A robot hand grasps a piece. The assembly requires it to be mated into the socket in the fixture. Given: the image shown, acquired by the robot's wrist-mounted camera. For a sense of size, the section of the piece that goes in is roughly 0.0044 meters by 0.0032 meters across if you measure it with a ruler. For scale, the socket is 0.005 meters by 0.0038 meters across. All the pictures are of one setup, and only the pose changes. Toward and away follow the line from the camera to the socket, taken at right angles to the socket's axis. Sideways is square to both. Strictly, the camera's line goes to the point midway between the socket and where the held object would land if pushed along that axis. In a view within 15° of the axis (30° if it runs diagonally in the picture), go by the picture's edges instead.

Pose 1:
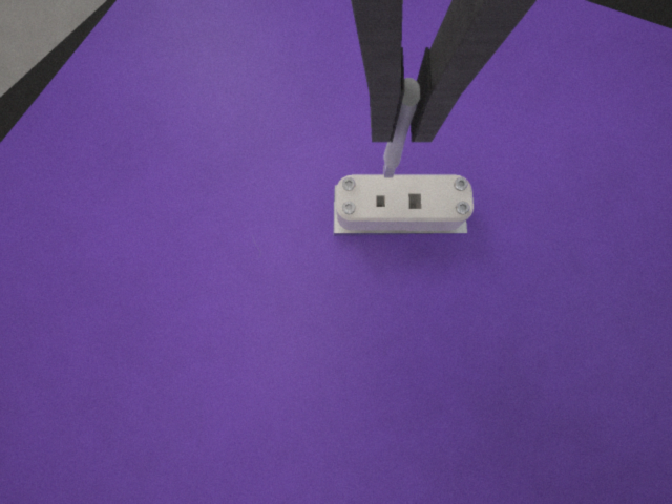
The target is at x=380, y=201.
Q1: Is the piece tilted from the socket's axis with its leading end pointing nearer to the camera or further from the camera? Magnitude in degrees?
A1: 0 degrees
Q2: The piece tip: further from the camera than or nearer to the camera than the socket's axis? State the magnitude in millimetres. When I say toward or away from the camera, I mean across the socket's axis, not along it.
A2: 0.0 mm
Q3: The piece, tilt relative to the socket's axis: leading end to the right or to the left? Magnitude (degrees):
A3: 0 degrees
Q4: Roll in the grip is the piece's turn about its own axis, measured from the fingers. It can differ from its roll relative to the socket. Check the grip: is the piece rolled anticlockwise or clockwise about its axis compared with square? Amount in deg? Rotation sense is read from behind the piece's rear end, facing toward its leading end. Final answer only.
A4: 0 degrees
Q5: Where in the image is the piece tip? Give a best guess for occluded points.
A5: x=388, y=172
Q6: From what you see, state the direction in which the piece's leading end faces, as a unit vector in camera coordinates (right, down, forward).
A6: [0.01, 0.23, 0.97]

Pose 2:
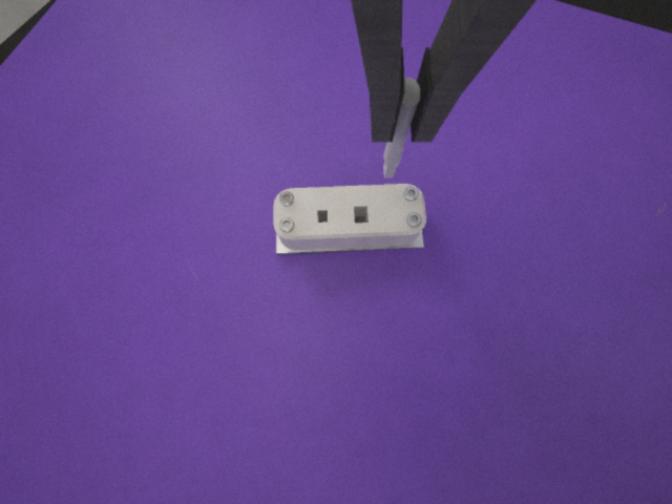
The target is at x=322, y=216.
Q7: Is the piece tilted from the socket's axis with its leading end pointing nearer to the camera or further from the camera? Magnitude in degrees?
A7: 2 degrees further
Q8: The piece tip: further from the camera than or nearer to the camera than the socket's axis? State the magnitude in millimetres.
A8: 13.9 mm further
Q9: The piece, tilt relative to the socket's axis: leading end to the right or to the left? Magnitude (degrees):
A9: 0 degrees
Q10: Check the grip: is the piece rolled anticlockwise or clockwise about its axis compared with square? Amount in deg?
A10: 3 degrees anticlockwise
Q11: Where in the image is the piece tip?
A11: x=388, y=172
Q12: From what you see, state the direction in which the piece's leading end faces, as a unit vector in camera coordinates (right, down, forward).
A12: [0.01, 0.23, 0.97]

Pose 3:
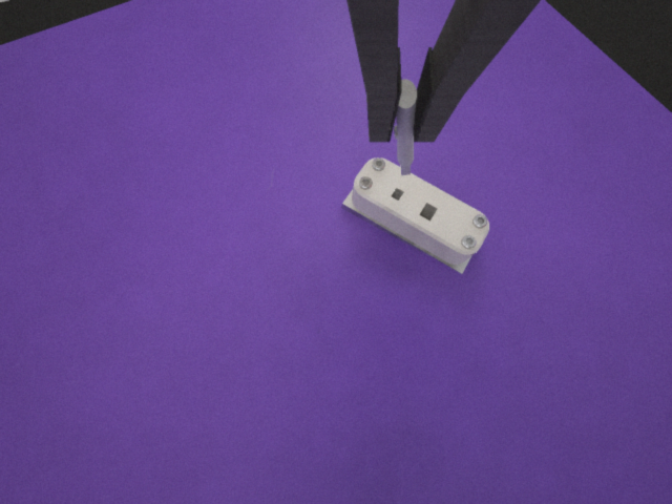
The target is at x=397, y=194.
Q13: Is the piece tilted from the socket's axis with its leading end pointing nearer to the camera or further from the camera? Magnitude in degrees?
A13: 11 degrees further
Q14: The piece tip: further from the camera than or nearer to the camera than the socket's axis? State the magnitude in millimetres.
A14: 3.2 mm nearer
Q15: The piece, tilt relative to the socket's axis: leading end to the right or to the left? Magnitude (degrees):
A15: 9 degrees right
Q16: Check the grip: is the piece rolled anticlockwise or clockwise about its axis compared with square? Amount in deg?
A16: 5 degrees anticlockwise
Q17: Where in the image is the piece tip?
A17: x=405, y=169
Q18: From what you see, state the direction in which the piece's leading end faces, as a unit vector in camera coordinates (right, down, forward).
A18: [0.18, 0.20, 0.96]

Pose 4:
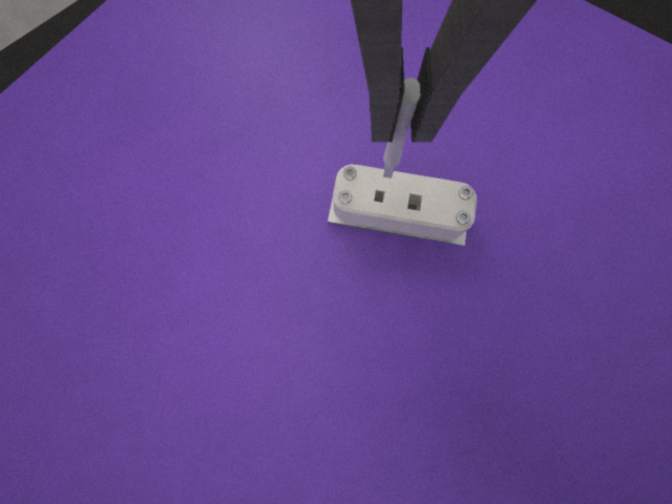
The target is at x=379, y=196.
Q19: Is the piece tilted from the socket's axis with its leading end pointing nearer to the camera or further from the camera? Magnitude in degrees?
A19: 0 degrees
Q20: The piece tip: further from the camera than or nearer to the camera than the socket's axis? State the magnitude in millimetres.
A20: 0.8 mm further
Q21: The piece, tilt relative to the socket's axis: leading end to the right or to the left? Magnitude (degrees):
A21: 1 degree right
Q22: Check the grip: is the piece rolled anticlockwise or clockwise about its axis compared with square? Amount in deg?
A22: 11 degrees clockwise
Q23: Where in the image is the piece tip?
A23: x=388, y=172
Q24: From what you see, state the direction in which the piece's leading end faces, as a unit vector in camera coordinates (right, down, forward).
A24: [0.01, 0.23, 0.97]

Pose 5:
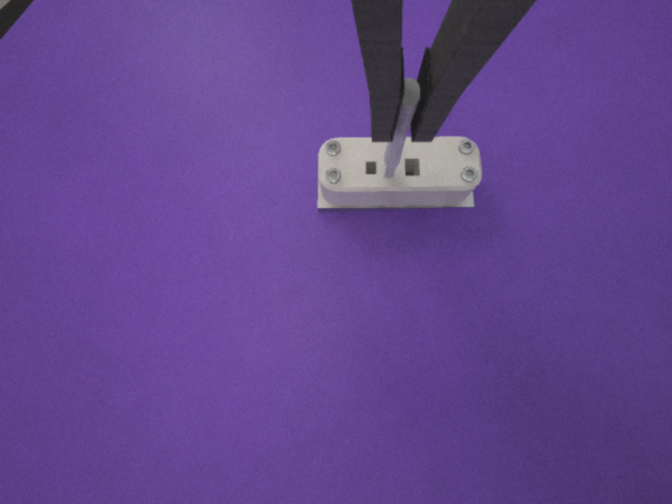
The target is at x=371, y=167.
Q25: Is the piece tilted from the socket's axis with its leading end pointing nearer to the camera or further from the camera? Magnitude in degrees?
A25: 0 degrees
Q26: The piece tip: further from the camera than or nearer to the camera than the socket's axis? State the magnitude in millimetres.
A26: 0.7 mm nearer
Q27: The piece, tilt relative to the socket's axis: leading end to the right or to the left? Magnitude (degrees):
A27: 0 degrees
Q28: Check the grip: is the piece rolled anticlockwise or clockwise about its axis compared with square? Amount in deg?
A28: 0 degrees
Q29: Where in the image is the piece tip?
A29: x=388, y=172
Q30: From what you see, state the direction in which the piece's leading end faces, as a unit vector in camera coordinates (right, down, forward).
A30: [0.01, 0.23, 0.97]

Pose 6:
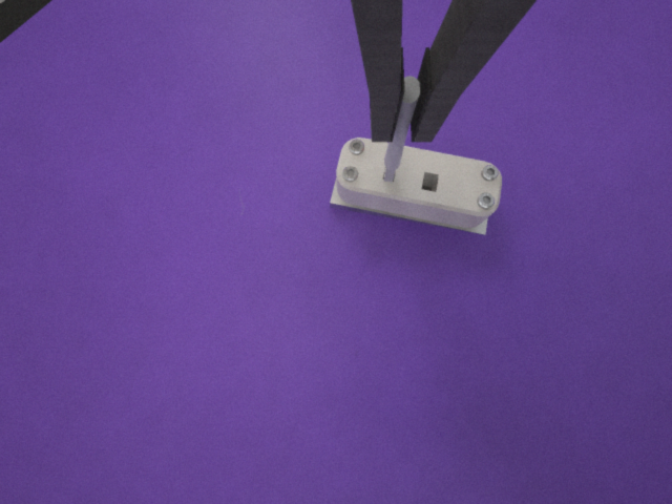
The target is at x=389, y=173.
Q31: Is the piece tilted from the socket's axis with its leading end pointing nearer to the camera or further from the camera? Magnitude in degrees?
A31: 3 degrees nearer
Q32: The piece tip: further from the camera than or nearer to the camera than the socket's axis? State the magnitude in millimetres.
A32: 1.3 mm nearer
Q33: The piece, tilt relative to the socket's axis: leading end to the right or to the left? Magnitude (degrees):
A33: 1 degree right
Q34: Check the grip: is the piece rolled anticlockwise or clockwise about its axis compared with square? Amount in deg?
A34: 8 degrees clockwise
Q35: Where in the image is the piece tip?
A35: x=388, y=176
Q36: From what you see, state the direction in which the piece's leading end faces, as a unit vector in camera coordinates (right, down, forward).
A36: [0.02, 0.29, 0.96]

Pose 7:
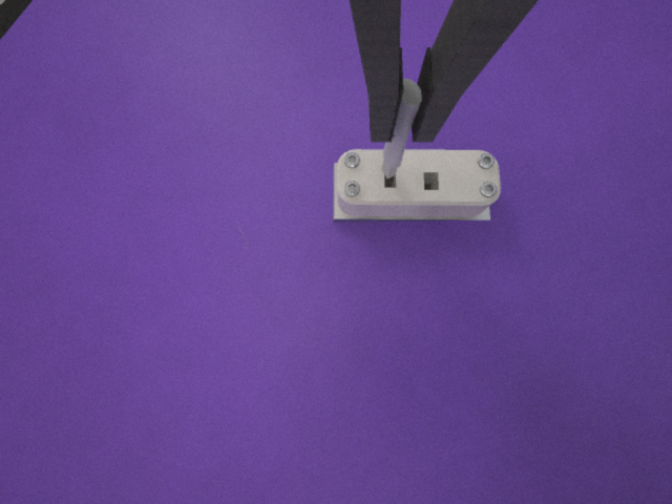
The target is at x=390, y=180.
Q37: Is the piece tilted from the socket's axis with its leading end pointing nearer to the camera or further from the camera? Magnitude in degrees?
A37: 1 degree nearer
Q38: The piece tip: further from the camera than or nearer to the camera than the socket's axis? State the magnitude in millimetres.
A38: 2.6 mm further
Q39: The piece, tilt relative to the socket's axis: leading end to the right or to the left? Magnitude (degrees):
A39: 1 degree right
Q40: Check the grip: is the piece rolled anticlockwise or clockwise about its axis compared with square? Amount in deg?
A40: 27 degrees anticlockwise
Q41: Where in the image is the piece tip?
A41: x=388, y=172
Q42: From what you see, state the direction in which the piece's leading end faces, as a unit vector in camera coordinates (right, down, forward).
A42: [0.01, 0.23, 0.97]
